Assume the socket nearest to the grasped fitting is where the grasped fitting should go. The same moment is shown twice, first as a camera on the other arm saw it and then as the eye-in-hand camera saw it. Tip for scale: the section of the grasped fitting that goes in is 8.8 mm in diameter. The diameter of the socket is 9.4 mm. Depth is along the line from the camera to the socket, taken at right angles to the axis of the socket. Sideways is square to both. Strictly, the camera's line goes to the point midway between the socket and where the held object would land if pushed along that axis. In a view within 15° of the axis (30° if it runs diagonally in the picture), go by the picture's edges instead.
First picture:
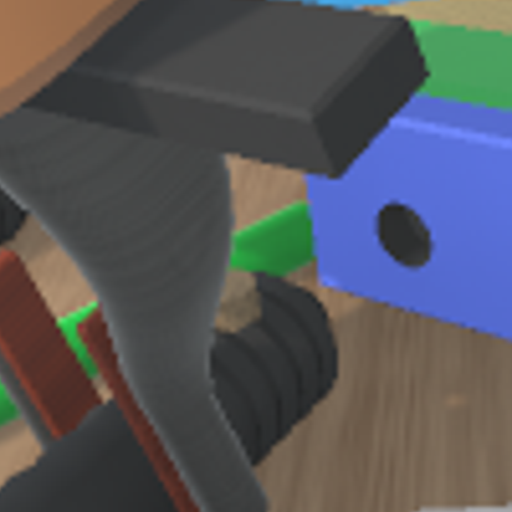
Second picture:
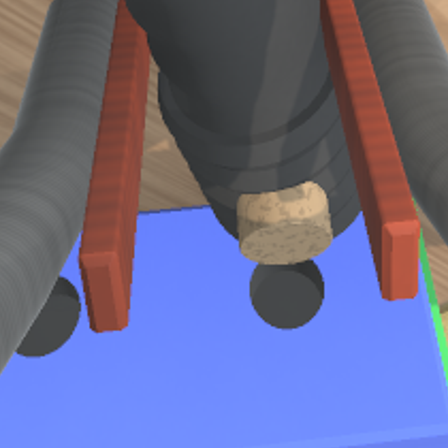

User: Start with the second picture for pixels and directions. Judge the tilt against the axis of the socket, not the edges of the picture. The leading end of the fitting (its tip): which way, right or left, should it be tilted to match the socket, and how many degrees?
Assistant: Left, 10°

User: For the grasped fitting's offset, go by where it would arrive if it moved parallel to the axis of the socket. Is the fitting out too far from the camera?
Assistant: Yes

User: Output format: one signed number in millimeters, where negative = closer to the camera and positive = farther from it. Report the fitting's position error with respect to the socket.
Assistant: 3.0

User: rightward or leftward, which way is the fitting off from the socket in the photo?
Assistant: rightward

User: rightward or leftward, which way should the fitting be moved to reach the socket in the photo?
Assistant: leftward
